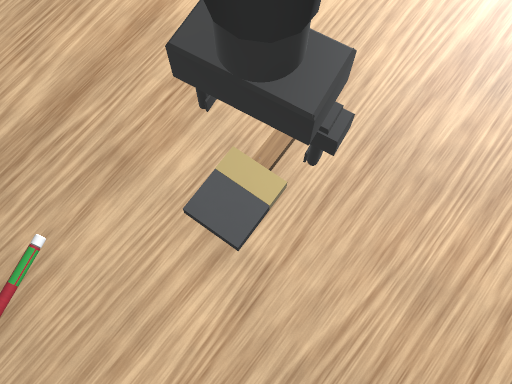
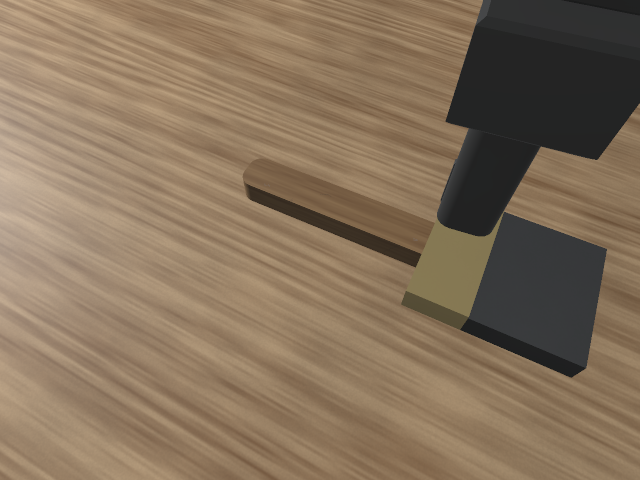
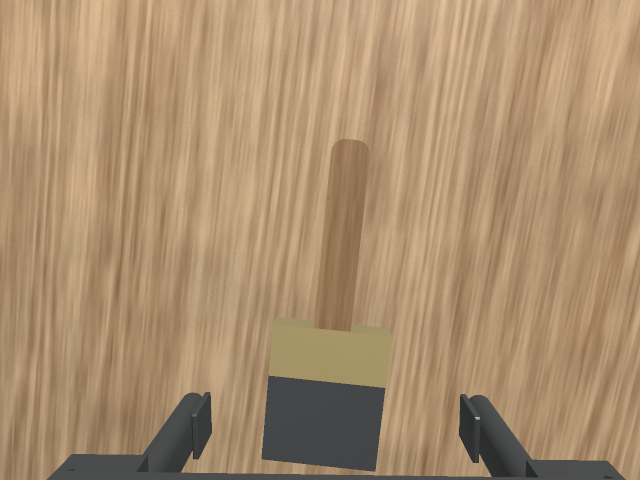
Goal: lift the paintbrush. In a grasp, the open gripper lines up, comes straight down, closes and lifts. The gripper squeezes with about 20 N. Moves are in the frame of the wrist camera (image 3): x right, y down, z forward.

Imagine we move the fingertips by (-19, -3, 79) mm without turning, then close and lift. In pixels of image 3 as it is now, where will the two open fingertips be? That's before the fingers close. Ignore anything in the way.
(212, 346) and (372, 347)

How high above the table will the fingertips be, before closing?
8 mm

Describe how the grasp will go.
A finger hits the paintbrush on the way in.

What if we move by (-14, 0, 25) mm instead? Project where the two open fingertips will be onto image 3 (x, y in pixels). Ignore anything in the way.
(190, 386) and (400, 388)

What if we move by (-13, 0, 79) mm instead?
(223, 351) and (382, 352)
